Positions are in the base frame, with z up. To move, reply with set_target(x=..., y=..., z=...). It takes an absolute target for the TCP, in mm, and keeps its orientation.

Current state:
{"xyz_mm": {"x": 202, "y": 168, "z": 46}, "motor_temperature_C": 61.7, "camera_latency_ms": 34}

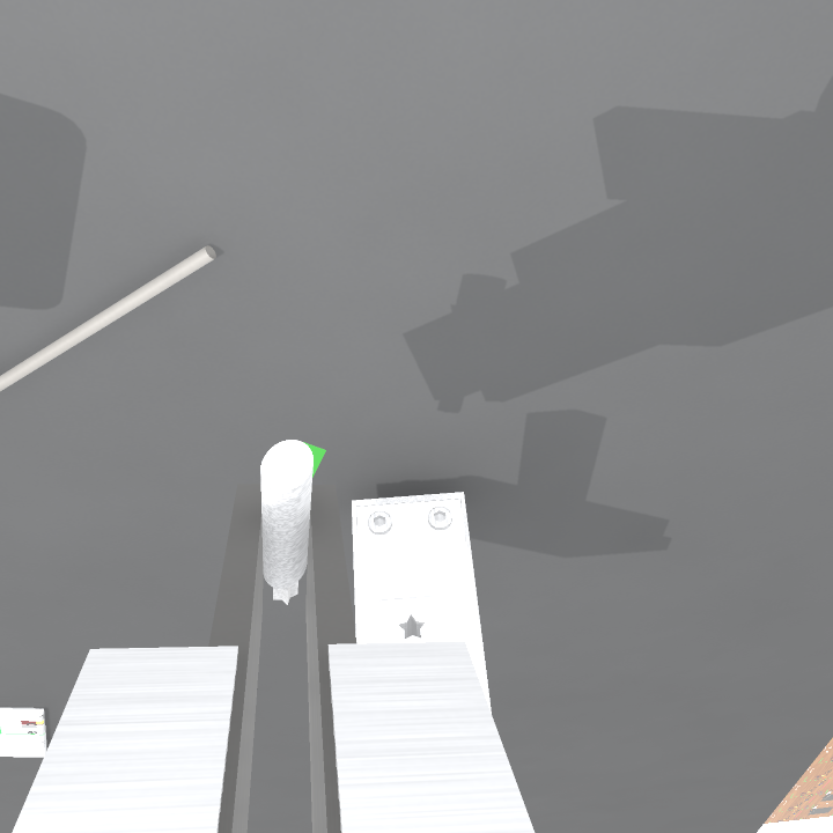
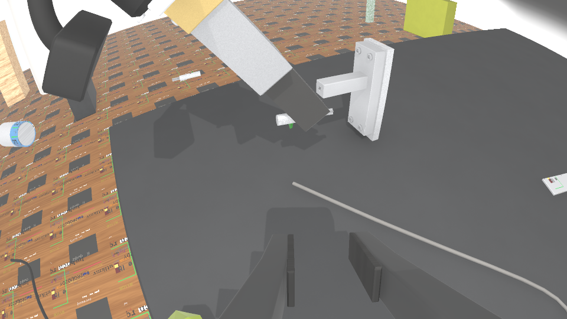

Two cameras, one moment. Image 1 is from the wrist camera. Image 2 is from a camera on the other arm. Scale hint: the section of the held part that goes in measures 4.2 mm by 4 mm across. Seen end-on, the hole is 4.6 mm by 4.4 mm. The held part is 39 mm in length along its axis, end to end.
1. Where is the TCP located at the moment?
{"x": 202, "y": 168, "z": 46}

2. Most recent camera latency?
34 ms
